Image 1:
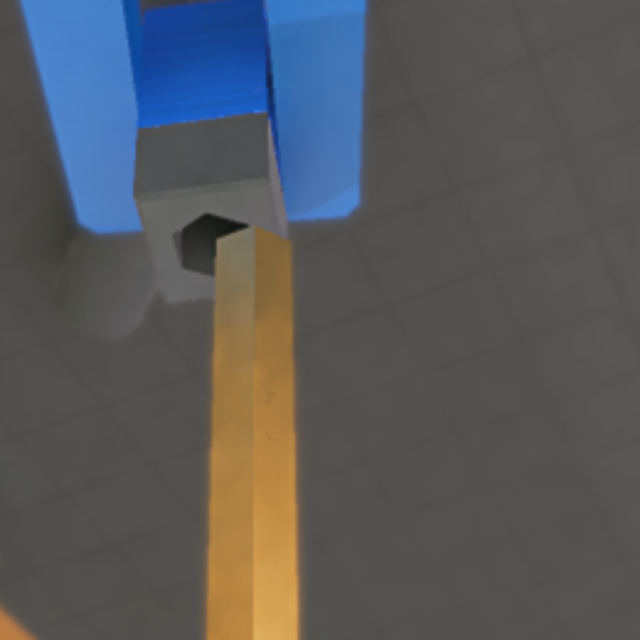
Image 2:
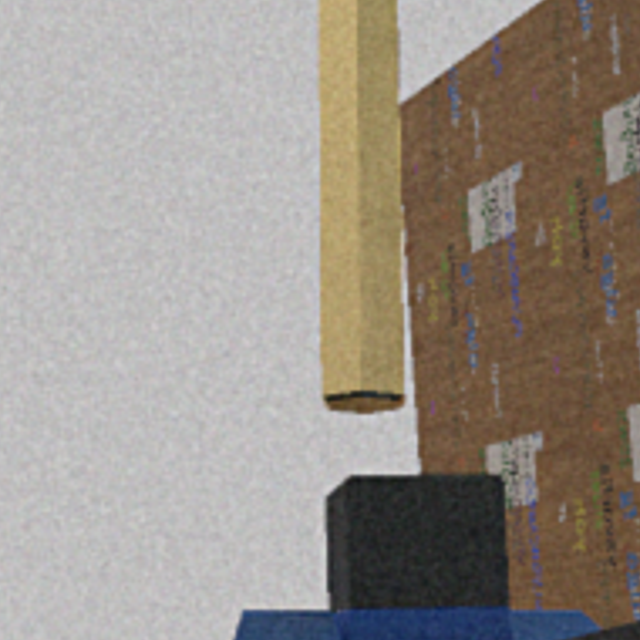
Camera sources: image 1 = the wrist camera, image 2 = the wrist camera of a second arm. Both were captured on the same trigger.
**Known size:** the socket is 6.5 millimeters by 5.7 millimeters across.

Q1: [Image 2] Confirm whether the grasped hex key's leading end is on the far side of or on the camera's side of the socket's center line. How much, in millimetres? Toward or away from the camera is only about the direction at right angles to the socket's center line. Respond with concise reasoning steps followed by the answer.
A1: Image 2: leading end at (363, 405), socket at (410, 482)
Image 1: leading end at (253, 252), socket at (214, 246)
Let g be the gap along the axis, d the offset away from image 2's camera, and s the offset to the right in image 2
s ≈ -2.8 mm
In image 2 it looks 4.9 mm out along the axis: 1.0 g - 0.1 d = 4.9
In image 1 it looks 0.4 mm out along the axis: 0.66 g + 0.75 d + 0.02 s = 0.4
Solving: g = 4.6 mm, d = -3.4 mm
So: camera's side, 3.4 mm
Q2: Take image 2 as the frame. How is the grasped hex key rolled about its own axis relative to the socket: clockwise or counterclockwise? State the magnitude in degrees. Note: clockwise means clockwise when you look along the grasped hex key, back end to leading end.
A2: clockwise, 11°
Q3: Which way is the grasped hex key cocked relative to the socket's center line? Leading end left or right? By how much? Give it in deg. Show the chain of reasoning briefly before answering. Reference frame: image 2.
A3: Leading end at (363, 405)
20 mm back along its center line: (359, 107)
If it were straight, that would be at (353, 99)
The difference has a component of 5.8 px right
At about 15.44 px/mm, that's 5.8 / 15.44 = 0.4 mm
Its back end leans asin(0.4 / 20) = 1° that way, so its leading end points left
So: left, 1°
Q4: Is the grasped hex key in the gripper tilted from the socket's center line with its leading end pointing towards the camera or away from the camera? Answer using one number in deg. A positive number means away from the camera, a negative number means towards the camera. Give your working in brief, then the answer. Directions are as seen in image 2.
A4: Leading end at (363, 405)
20 mm back along its center line: (359, 107)
If it were straight, that would be at (353, 99)
The difference has a component of 7.3 px away from the camera
At about 4.79 px/mm, that's 7.3 / 4.79 = 1.5 mm
Its back end leans asin(1.5 / 20) = 4° that way, so its leading end points towards the camera
So: -4
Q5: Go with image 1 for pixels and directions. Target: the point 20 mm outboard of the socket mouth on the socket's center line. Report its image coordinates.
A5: (213, 453)
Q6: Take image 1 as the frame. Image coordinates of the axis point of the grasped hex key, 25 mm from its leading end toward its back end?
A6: (252, 557)
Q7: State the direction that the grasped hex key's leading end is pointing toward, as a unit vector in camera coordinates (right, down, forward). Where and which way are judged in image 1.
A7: [-0.02, -0.81, 0.59]
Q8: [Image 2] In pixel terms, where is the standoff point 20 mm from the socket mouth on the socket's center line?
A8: (399, 179)
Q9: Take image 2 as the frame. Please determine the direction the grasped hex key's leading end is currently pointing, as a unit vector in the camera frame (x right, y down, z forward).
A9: [-0.01, 0.97, -0.24]
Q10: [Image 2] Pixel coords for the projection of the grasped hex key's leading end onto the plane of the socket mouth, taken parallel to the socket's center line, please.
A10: (366, 478)
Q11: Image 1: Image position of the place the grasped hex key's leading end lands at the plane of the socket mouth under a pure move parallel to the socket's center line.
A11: (252, 210)
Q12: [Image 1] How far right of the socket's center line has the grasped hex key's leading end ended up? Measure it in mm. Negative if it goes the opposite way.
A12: +2.8
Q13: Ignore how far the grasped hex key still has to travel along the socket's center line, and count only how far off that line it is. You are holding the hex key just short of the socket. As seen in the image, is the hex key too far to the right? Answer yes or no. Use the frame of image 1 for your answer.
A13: Yes
